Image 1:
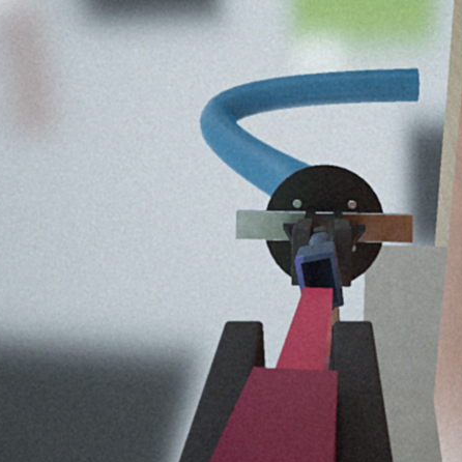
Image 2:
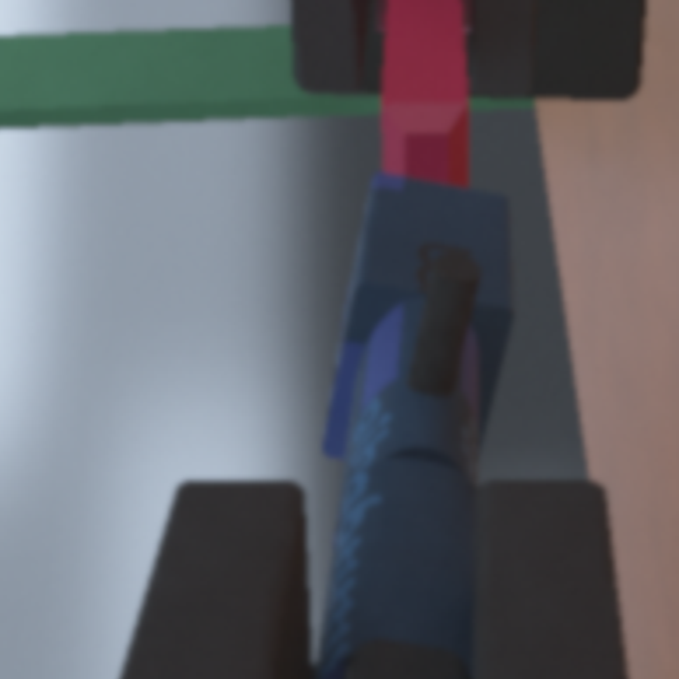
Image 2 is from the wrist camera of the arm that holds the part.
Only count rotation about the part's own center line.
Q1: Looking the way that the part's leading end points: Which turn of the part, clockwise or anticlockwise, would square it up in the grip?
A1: Anticlockwise
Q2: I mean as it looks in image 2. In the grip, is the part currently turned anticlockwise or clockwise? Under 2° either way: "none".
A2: Clockwise
